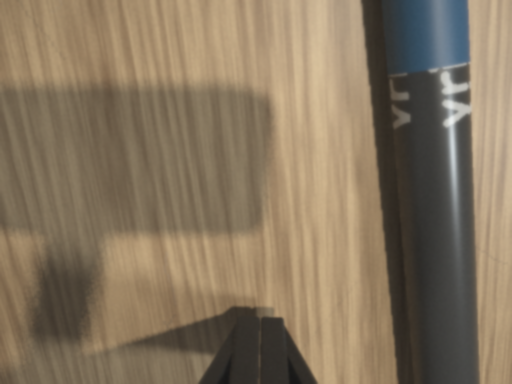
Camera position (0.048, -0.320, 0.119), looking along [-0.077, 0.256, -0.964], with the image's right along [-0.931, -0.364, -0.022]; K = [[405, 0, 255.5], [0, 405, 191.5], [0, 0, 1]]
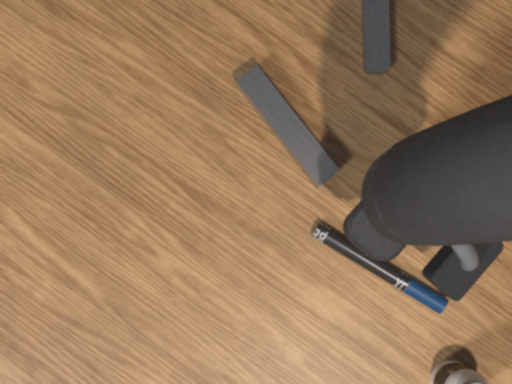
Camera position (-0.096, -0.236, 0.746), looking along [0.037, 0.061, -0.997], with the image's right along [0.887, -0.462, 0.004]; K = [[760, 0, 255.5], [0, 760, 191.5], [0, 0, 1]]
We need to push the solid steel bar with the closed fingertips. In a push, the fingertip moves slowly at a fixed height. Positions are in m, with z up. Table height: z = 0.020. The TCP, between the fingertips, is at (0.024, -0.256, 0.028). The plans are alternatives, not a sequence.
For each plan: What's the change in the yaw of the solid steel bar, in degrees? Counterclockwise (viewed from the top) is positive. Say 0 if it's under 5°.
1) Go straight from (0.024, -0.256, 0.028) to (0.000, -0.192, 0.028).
0
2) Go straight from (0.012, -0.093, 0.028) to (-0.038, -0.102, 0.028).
27
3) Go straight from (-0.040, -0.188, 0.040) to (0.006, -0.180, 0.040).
29
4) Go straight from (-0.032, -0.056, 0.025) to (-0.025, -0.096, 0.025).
0
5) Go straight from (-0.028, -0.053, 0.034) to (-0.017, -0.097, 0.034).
0
